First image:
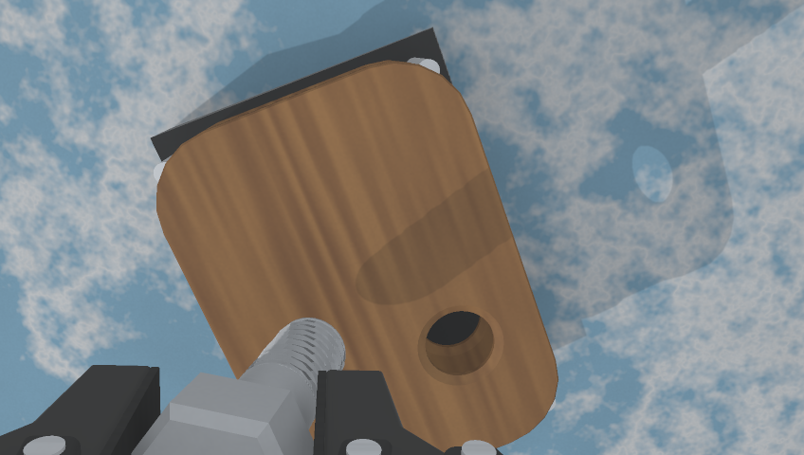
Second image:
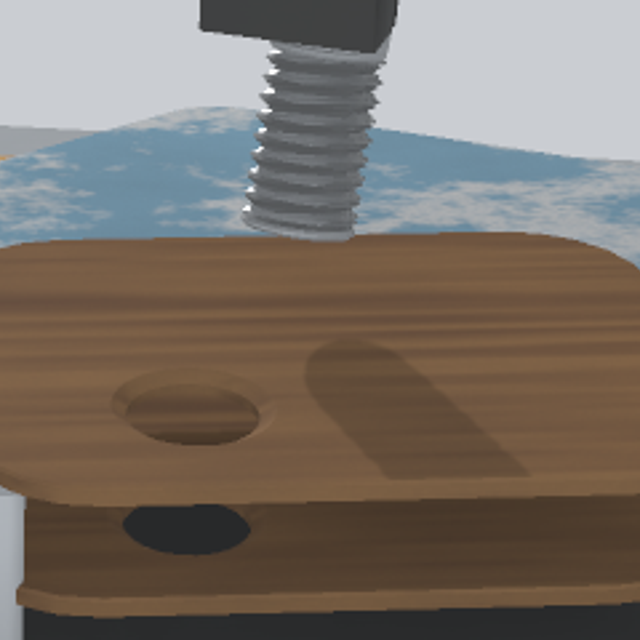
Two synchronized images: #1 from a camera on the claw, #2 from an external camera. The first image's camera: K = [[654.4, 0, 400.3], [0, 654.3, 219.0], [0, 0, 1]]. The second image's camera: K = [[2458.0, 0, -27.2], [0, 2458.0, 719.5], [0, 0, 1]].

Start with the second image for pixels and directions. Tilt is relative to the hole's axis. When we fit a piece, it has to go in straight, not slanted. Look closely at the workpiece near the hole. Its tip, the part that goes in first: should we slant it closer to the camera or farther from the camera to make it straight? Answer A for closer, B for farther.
B
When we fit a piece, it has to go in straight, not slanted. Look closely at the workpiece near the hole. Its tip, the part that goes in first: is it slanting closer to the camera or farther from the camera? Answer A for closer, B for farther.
A
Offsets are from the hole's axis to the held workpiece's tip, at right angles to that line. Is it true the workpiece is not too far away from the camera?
No
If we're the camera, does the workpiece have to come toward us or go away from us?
toward us
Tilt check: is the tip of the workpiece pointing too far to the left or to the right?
left
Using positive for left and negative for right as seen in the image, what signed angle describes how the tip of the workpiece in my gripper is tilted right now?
5°
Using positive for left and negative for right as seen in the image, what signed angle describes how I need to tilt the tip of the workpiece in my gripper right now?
-5°
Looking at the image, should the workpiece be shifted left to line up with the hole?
Yes
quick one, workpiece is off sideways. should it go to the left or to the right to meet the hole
to the left
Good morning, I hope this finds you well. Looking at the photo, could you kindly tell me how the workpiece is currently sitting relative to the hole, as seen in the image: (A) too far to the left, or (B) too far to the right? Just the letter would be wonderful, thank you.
B
